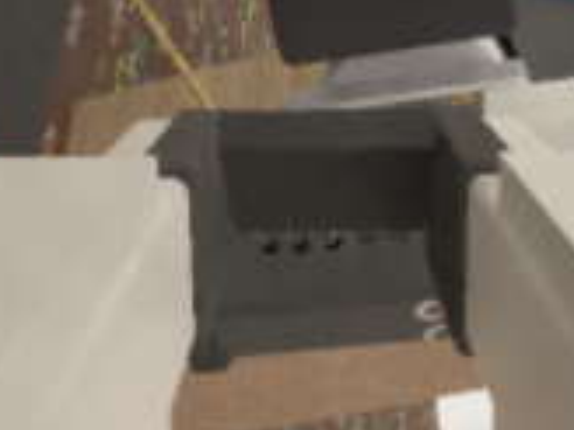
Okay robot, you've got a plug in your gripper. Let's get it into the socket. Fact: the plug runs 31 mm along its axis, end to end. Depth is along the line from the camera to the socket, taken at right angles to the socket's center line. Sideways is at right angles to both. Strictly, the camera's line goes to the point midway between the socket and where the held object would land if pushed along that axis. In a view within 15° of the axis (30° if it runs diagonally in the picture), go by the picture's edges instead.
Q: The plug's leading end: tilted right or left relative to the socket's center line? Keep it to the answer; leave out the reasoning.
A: left
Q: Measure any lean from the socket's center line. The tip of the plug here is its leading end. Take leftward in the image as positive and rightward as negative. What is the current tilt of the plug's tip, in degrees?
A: 10°
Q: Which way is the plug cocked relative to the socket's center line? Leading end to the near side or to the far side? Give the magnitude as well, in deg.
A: 9° to the far side
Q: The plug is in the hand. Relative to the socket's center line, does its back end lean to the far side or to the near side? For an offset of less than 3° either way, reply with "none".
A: near side
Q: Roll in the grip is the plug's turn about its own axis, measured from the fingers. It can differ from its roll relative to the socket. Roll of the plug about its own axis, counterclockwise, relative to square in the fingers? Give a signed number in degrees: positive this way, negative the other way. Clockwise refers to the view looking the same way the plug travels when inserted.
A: 0
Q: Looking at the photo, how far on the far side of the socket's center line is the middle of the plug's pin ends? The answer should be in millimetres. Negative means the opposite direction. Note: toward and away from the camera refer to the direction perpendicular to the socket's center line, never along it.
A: -2.2
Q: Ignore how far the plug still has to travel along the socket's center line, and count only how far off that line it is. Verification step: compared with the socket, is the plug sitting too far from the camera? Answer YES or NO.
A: NO
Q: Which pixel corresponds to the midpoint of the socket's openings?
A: (332, 241)
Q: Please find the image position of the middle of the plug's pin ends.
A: (328, 238)
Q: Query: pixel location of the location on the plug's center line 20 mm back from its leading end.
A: (328, 173)
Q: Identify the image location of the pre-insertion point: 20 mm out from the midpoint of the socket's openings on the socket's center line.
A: (300, 172)
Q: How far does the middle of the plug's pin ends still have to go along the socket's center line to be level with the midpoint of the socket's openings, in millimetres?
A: 4.8 mm
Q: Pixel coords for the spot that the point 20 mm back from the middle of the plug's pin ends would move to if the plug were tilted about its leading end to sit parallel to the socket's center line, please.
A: (295, 166)
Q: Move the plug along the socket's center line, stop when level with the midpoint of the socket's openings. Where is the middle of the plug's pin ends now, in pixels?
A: (335, 253)
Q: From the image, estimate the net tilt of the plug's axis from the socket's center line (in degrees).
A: 13
